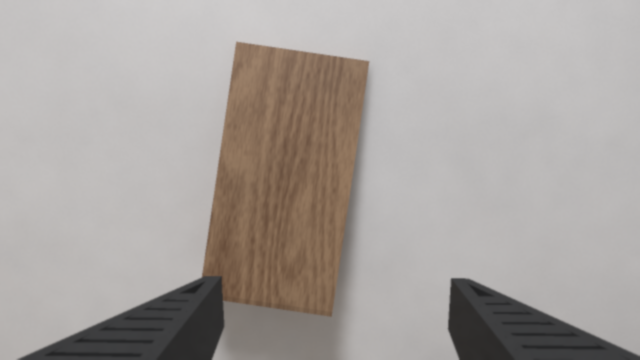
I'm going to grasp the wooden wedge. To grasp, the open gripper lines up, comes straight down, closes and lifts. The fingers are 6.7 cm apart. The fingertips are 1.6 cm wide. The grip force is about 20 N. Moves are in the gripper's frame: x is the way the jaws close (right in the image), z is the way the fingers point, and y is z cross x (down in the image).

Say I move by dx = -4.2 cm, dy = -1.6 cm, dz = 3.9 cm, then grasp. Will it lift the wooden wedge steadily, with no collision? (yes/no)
no
